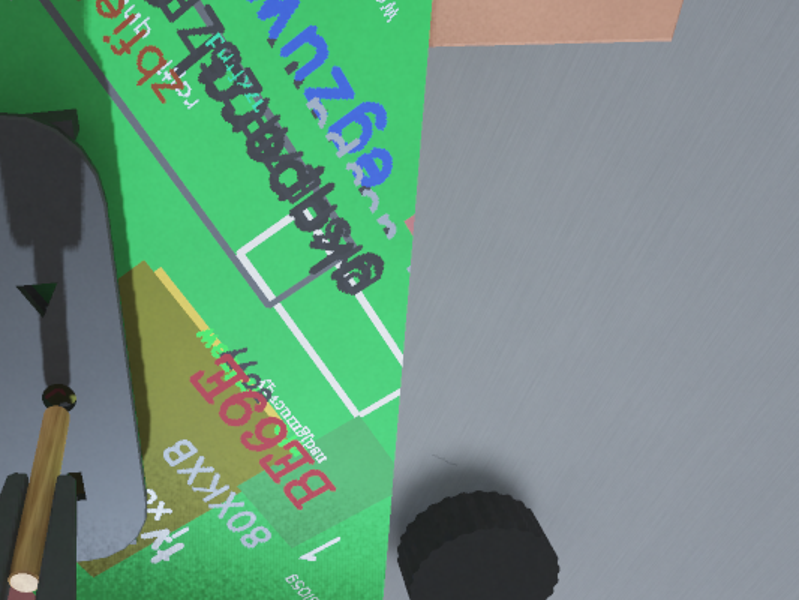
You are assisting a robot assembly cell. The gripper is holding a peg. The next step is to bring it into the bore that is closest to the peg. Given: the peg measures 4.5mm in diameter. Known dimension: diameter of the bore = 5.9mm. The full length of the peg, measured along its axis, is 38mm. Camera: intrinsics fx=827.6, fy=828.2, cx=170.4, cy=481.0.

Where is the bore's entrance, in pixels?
(59, 398)
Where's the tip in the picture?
(57, 415)
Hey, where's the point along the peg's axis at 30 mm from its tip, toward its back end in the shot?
(32, 542)
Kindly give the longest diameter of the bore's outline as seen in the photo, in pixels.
35 px
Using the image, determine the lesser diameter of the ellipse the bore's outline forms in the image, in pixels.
29 px
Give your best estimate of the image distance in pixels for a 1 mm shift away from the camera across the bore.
4.9
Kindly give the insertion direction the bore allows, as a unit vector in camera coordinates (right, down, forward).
[0.00, -0.59, 0.81]
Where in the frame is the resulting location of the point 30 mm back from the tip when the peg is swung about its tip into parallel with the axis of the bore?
(32, 526)
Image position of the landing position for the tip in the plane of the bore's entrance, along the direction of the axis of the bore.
(59, 405)
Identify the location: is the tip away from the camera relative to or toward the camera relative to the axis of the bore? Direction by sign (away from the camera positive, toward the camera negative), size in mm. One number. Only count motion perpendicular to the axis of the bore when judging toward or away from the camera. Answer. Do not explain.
1
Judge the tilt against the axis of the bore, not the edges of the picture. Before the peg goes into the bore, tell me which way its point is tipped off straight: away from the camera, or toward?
Toward
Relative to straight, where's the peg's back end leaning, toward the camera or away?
It's leaning away from the camera.
